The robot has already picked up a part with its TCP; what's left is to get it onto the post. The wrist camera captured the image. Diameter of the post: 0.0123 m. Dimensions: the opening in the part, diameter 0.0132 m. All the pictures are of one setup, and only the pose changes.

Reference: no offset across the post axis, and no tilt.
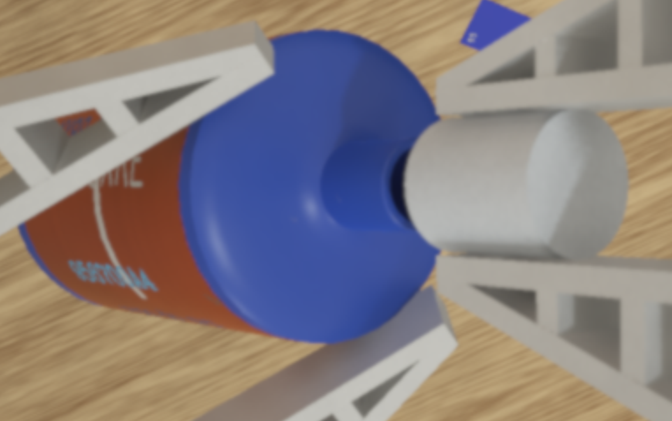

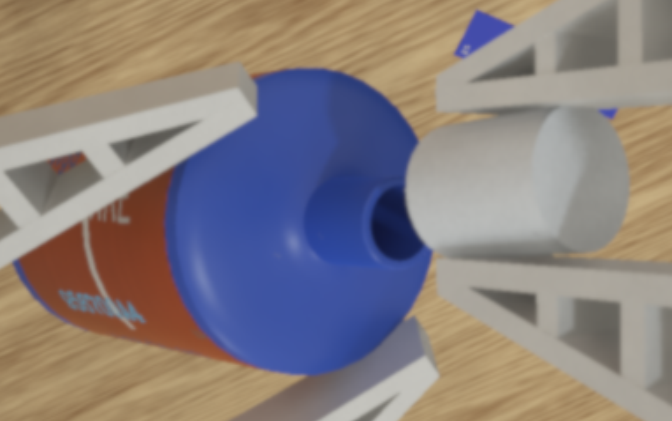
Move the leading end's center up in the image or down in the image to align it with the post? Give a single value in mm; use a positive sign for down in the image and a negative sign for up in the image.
4
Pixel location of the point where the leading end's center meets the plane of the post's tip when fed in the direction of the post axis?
(398, 192)

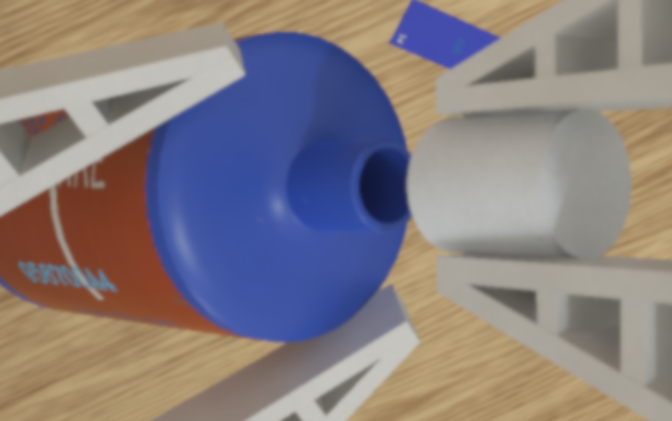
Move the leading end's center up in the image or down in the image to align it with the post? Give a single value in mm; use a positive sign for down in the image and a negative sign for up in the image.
0
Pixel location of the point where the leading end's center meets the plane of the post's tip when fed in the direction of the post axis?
(387, 185)

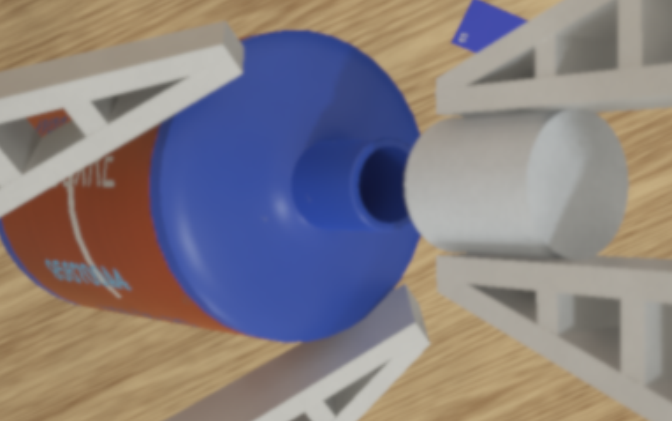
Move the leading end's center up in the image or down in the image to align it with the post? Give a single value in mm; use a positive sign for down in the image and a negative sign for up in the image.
0
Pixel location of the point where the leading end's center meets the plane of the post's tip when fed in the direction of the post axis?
(404, 185)

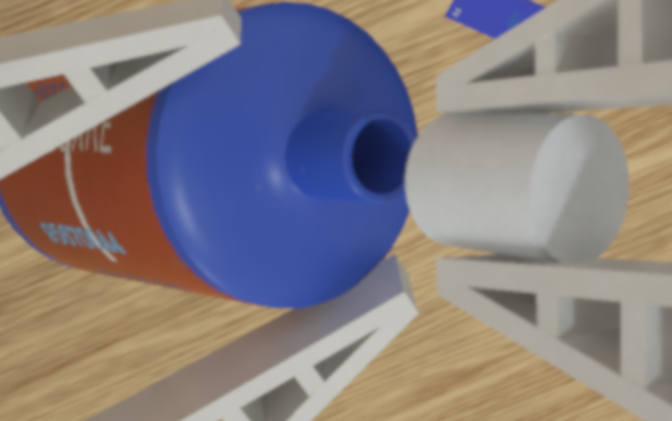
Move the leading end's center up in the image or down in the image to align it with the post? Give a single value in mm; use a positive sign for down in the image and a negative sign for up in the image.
-2
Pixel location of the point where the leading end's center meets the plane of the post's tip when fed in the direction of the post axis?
(388, 175)

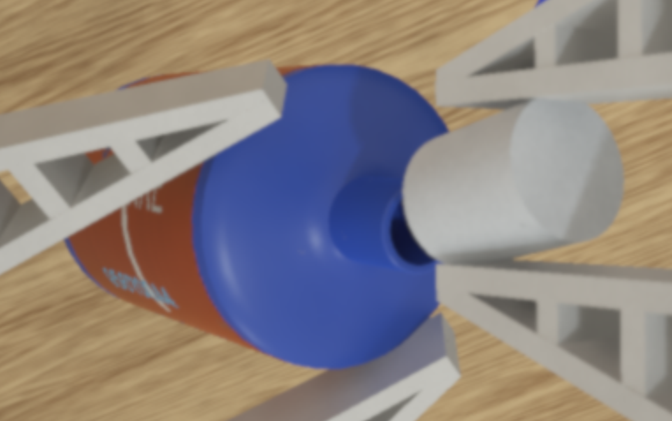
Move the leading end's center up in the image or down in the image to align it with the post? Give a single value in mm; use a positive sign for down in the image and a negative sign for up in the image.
4
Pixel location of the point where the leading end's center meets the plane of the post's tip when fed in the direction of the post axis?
(415, 197)
